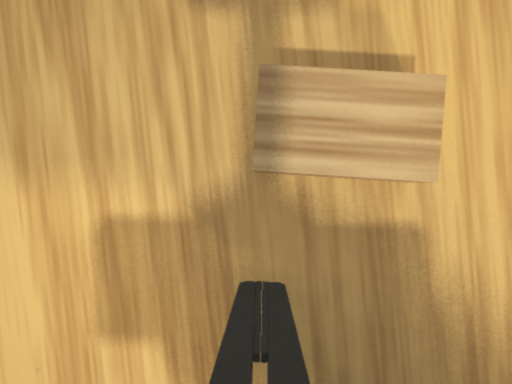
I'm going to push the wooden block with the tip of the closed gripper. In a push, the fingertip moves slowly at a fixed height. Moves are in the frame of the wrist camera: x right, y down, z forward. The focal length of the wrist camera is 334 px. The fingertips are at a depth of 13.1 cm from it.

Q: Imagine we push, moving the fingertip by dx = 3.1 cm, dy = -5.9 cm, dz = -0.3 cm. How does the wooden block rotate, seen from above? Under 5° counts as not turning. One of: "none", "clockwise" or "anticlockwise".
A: none
